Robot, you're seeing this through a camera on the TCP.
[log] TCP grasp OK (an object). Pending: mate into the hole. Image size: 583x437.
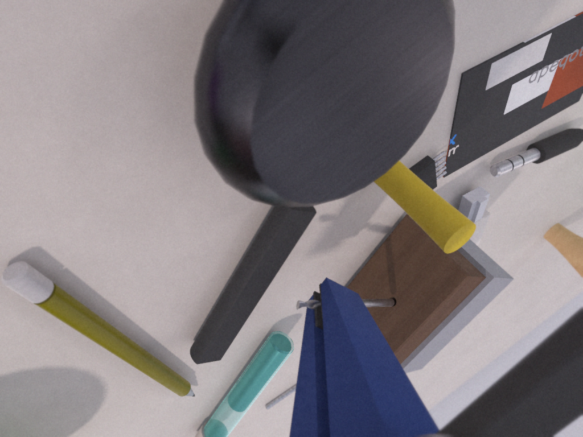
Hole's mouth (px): (392, 301)
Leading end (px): (391, 302)
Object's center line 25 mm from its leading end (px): (358, 303)
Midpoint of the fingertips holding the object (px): (332, 295)
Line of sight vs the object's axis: 32°
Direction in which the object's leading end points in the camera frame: [0.70, 0.12, 0.70]
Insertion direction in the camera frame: [0.70, 0.12, 0.70]
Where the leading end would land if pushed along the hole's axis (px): (394, 302)
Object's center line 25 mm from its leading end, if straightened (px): (358, 303)
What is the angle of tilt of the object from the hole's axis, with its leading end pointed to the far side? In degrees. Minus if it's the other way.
0
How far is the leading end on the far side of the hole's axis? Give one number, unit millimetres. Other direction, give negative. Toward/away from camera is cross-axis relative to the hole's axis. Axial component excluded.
-1
